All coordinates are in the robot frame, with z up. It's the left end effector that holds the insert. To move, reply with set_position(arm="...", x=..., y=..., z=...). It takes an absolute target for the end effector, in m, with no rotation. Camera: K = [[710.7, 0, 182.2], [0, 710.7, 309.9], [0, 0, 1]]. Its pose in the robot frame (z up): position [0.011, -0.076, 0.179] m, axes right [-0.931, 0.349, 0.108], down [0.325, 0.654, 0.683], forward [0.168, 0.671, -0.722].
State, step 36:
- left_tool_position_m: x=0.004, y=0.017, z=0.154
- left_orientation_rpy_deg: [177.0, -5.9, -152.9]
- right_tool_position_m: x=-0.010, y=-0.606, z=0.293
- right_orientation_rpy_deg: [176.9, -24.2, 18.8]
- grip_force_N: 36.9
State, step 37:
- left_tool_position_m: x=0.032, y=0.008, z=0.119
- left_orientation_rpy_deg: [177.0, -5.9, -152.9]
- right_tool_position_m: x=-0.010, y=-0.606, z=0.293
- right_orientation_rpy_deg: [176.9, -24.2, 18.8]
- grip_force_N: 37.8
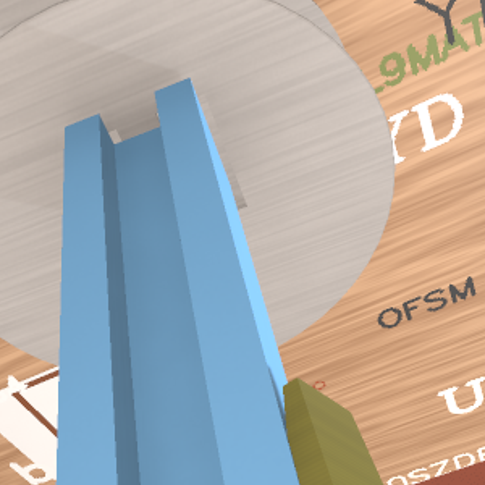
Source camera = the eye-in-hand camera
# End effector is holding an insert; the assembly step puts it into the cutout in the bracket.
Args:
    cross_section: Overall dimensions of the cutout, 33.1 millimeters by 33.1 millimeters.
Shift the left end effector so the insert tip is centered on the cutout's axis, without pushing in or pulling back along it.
set_position(arm="left", x=0.032, y=0.016, z=0.119)

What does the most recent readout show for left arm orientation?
[177.0, -5.9, -152.9]
